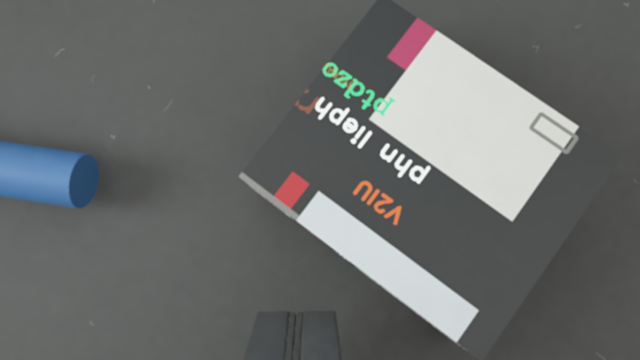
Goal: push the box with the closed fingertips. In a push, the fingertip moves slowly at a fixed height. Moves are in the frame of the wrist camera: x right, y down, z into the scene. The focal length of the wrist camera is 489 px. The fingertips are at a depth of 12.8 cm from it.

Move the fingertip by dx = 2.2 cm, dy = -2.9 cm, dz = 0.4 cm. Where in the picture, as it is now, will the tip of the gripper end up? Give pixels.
(378, 229)

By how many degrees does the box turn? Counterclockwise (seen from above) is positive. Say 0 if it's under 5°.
0
